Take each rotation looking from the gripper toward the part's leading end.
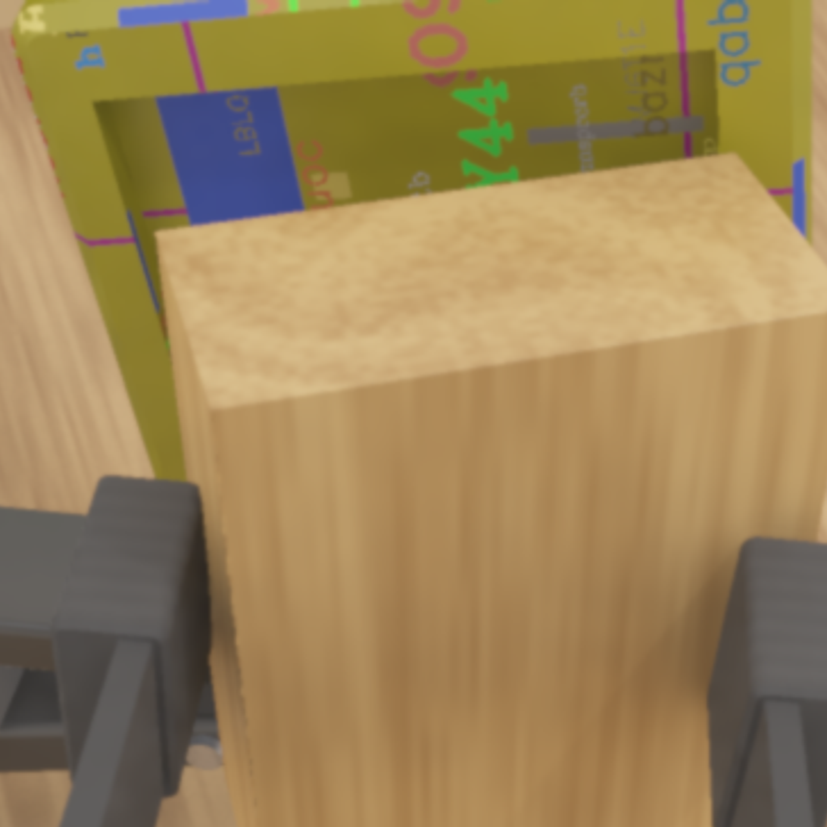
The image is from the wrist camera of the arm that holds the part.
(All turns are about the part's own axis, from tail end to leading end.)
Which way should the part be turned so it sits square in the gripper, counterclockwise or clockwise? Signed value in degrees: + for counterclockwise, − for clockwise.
-4
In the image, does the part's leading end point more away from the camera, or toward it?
away
